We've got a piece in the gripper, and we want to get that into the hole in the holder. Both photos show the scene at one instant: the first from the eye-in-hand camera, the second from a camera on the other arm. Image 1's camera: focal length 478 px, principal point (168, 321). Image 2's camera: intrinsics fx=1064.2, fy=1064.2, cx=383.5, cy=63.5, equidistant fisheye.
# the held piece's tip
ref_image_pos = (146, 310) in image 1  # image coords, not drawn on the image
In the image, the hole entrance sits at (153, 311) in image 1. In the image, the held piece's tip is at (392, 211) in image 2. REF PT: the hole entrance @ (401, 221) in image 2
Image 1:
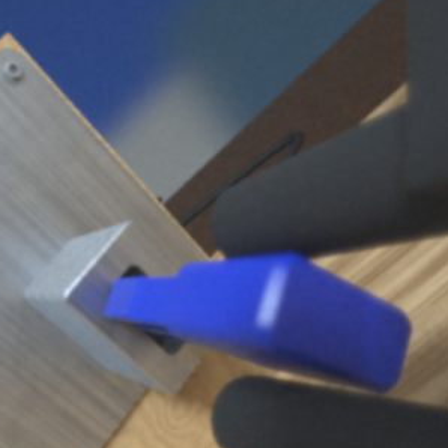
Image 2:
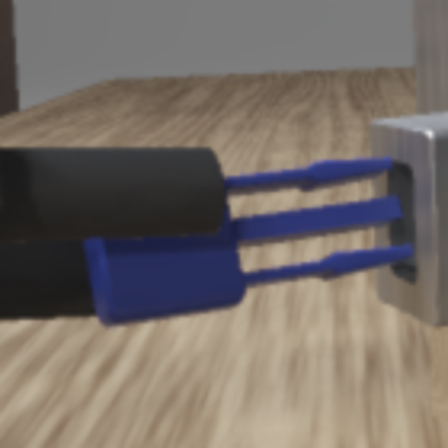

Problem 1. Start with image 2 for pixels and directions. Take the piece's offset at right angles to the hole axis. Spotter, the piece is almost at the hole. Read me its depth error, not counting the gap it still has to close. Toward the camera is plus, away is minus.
-0.9 mm
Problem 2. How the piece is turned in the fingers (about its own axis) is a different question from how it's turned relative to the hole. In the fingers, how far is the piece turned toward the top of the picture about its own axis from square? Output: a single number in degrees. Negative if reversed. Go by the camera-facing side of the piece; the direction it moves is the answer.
-18
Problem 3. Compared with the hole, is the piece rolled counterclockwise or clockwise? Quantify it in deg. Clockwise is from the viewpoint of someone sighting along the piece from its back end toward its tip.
23 degrees counterclockwise
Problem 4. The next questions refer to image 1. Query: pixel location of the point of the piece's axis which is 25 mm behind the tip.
(213, 317)
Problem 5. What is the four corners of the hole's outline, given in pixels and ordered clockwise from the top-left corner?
(133, 261), (197, 326), (172, 359), (104, 295)
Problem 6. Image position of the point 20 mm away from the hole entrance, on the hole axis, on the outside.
(204, 316)
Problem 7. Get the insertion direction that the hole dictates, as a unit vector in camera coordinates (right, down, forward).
[-0.47, -0.06, 0.88]
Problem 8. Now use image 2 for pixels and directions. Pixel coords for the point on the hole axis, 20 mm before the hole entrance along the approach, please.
(293, 238)
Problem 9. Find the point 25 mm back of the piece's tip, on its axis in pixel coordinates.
(255, 231)
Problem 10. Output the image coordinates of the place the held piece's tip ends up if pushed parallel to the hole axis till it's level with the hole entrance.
(397, 210)
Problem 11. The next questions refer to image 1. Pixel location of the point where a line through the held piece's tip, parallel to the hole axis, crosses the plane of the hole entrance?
(144, 310)
